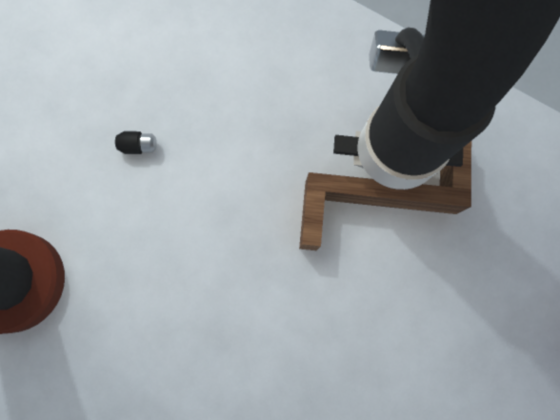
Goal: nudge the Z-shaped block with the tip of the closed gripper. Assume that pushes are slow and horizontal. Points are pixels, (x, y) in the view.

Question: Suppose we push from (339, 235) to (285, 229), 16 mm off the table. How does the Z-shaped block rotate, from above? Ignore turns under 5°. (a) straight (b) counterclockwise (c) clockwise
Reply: c
